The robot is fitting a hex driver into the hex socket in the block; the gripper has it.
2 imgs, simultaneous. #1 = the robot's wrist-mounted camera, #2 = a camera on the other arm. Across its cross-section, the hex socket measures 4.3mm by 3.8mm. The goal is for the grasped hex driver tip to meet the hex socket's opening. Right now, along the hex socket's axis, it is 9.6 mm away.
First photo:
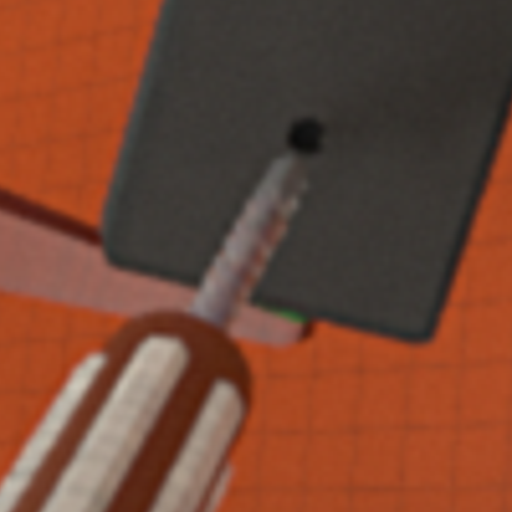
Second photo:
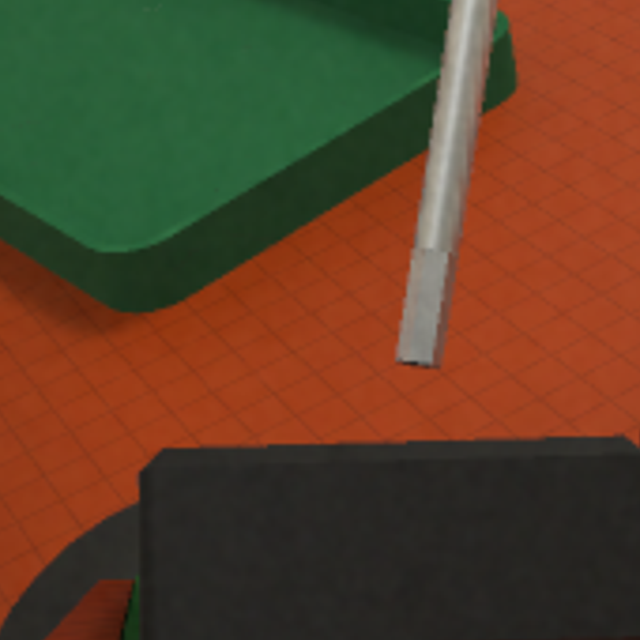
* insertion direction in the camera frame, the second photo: [0.03, 0.97, -0.25]
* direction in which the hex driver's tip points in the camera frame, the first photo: [0.31, -0.42, 0.86]
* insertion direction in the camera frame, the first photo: [0.04, -0.32, 0.95]
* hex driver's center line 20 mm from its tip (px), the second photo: [453, 139]

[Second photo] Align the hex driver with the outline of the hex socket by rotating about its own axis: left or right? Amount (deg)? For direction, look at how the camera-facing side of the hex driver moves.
Hard to tell from this view: probably between 22° left and 9° right. I'd look again from closer, or from another side.

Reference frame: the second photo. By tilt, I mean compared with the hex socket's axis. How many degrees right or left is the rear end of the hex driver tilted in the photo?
12° right.

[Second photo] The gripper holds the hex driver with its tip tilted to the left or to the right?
The tip is tilted to the left.
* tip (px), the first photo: [290, 173]
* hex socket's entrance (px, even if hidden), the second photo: [397, 481]
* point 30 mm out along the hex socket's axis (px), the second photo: [382, 158]
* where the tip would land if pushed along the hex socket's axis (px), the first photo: [280, 151]

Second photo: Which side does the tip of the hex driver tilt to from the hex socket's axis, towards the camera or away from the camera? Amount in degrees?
13° away

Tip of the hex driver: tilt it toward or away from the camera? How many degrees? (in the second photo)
Toward, 13°
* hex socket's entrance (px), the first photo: [307, 137]

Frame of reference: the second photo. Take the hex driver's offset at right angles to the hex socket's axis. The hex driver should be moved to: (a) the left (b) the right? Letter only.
a

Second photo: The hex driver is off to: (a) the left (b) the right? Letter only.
b
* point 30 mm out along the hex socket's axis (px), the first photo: [344, 208]
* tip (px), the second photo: [418, 366]
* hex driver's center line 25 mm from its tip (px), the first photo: [239, 265]

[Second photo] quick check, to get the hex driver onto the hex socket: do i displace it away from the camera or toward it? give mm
away from the camera, 2.0 mm

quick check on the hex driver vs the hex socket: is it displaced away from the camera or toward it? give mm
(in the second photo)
toward the camera, 2.0 mm
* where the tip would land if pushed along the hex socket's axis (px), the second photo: [423, 474]

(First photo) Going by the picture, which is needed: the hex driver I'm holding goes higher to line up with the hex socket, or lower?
higher

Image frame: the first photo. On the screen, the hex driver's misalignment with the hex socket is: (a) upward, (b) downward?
(b) downward
